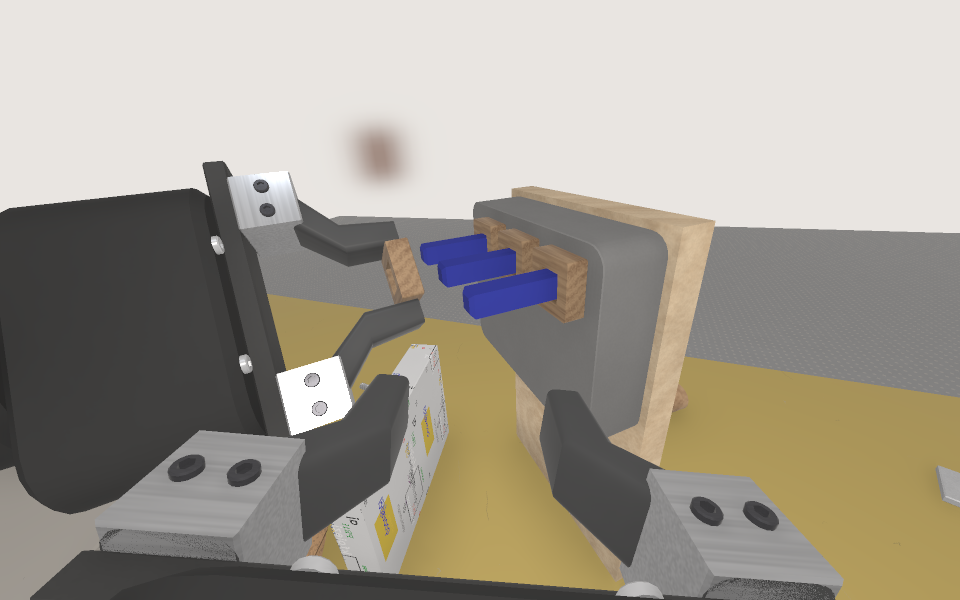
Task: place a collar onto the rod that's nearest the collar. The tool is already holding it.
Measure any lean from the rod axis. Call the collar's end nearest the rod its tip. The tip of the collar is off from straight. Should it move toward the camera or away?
toward
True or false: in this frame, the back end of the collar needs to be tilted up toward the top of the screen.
True
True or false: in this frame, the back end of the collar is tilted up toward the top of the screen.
False
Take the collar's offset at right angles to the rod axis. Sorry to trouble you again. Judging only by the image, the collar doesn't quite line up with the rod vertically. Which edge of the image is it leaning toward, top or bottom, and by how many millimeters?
Top, 2 mm
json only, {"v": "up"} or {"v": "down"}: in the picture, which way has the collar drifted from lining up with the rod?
{"v": "up"}
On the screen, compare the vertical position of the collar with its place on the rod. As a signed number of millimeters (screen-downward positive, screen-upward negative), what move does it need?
+2 mm
